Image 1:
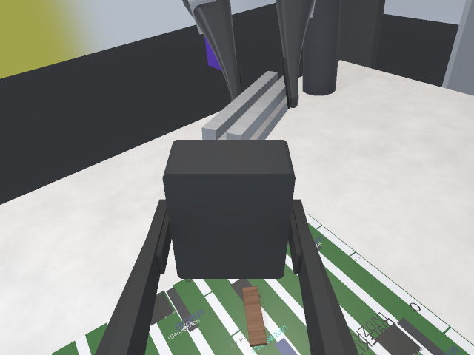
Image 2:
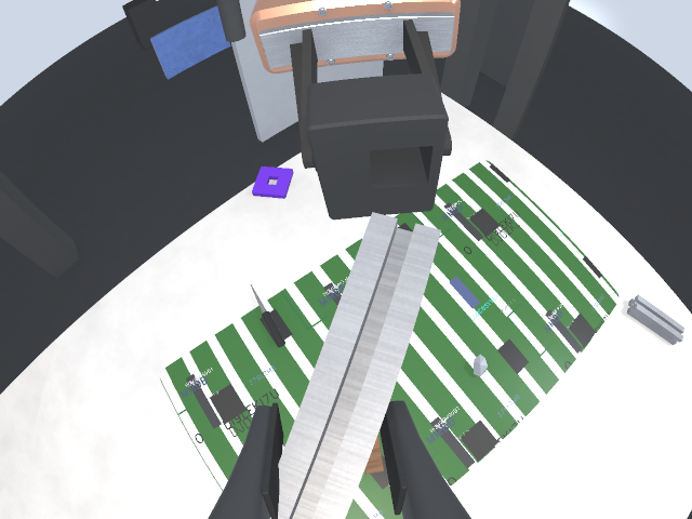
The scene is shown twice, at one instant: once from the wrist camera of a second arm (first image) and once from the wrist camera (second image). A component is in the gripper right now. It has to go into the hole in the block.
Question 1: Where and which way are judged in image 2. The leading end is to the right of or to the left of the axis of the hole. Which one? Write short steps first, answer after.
Leading end at [405, 236], hole at [400, 168]
Gap along the axis ≈ 27.6 mm
Pushed straight in, it lands at [394, 167]
Its miss has a component of 6.4 px to the left
Scale that way ≈ 2.89 px/mm
Offset = 6.4 / 2.89 = 2.2 mm
Final answer: Left
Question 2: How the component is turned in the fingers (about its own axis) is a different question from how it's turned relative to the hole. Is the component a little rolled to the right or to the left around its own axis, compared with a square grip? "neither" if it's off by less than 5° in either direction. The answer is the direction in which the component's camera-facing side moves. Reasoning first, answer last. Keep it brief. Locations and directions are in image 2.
Across its leading end, its midline runs from [373, 228] to [437, 245]
Square in the fingers, that would run from [374, 225] to [435, 247]
So it's rolled about 10° to the left
Final answer: Left
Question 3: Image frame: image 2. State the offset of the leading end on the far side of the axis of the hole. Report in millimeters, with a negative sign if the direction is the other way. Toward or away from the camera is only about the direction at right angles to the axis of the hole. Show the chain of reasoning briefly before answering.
Image 2: leading end at [405, 236], hole at [400, 168]
Image 1: leading end at [221, 150], hole at [213, 187]
Let g be the gap along the axis, d the offset away from image 2's camera, and s the offset to the right in image 2
s ≈ -2.2 mm
In image 2 it looks 20.5 mm out along the axis: 0.78 g + 0.63 d + 0.01 s = 20.5
In image 1 it looks 18.2 mm out along the axis: 0.62 g - 0.79 d + 0.02 s = 18.2
Solving: g = 27.5 mm, d = -1.5 mm
Final answer: -1.5
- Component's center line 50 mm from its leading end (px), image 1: [257, 111]
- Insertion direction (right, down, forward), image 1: [0.00, 0.58, -0.81]
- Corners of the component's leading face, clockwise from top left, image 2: [372, 212], [441, 230], [433, 258], [375, 242]
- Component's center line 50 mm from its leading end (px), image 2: [350, 399]
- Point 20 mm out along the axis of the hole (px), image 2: [409, 217]
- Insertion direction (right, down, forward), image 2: [-0.05, -0.90, 0.43]
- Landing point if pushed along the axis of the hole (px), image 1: [219, 185]
